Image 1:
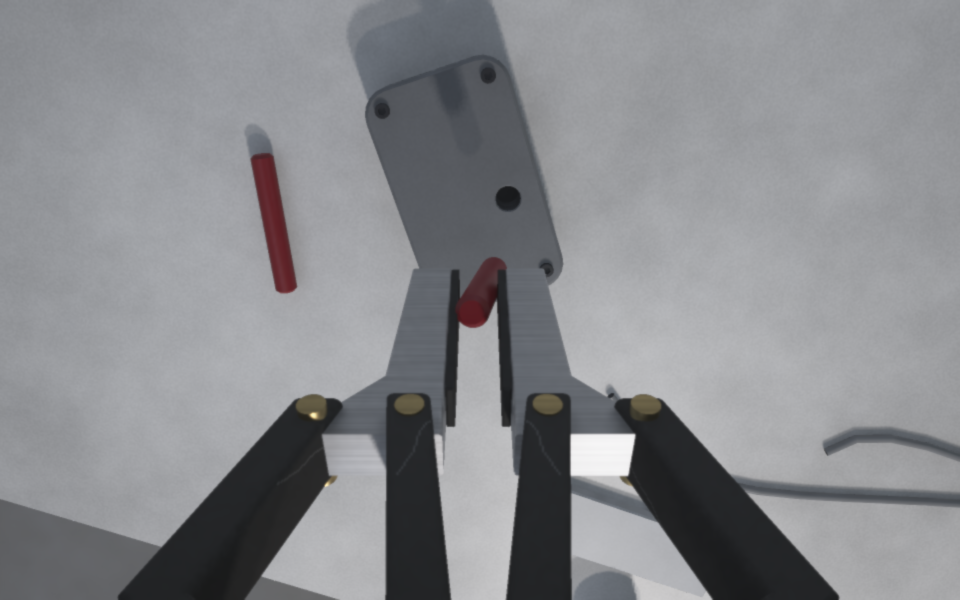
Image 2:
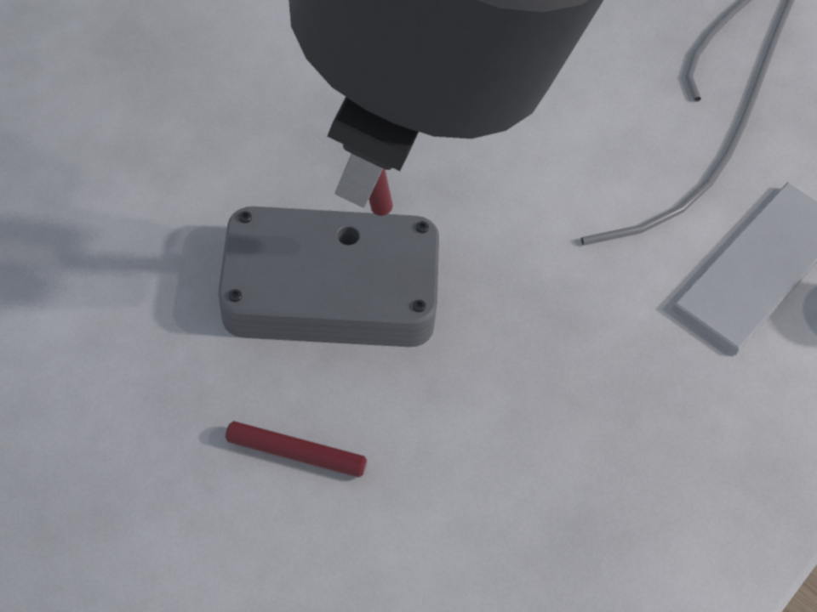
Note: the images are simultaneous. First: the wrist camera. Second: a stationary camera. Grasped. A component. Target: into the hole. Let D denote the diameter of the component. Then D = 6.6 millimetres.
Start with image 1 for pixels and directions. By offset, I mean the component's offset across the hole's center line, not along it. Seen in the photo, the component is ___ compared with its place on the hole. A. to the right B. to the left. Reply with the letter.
B

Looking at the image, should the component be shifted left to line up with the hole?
No

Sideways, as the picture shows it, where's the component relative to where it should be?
Too far left

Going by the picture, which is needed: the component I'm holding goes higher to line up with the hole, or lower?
higher

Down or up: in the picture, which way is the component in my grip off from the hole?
down

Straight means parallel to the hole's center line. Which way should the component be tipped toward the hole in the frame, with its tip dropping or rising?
rising

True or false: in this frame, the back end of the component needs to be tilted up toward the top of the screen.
False

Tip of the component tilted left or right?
Right

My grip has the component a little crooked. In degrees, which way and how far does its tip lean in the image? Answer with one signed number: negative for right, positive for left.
-7°
